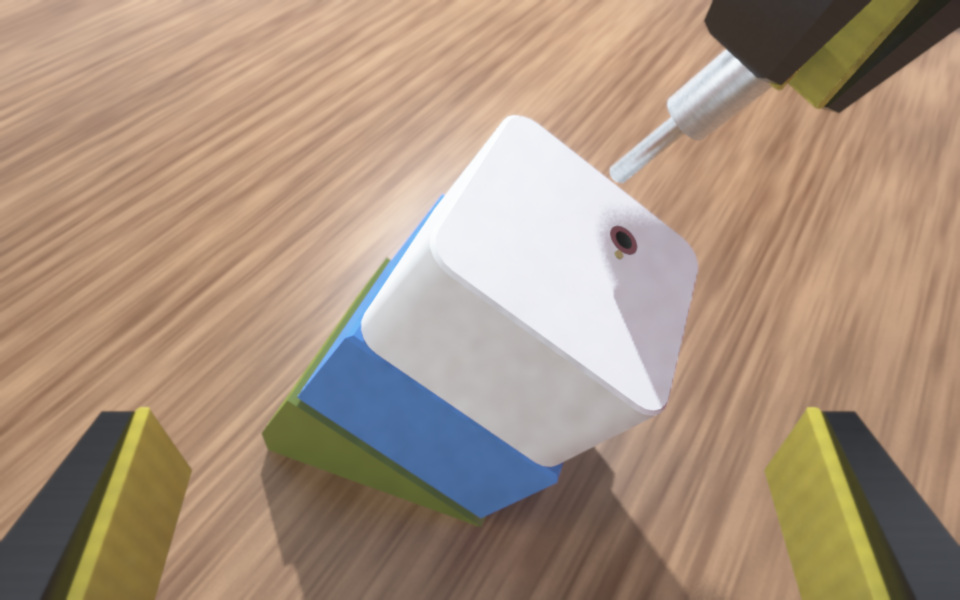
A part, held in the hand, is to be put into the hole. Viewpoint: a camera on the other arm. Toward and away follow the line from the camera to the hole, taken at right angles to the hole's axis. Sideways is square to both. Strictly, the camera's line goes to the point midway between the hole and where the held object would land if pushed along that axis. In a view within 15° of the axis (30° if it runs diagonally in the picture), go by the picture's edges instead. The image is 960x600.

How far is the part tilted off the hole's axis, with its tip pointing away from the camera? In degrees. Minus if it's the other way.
-2
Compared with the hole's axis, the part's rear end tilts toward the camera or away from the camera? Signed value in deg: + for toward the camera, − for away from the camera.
-2
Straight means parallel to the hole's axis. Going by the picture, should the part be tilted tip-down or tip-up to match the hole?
tip-down
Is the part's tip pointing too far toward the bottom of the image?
No
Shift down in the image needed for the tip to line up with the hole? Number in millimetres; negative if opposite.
11
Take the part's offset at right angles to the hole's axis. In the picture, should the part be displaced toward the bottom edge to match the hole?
Yes
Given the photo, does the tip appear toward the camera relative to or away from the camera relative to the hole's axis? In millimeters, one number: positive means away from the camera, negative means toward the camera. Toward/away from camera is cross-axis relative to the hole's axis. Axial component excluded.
-3
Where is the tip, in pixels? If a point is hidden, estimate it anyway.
(615, 176)
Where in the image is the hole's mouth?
(623, 240)
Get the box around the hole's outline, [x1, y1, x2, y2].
[615, 231, 631, 249]
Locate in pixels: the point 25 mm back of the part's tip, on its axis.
(718, 92)
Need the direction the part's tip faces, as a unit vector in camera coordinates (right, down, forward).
[-0.55, 0.43, 0.72]
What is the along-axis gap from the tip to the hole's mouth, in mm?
10 mm
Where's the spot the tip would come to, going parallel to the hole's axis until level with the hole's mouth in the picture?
(583, 206)
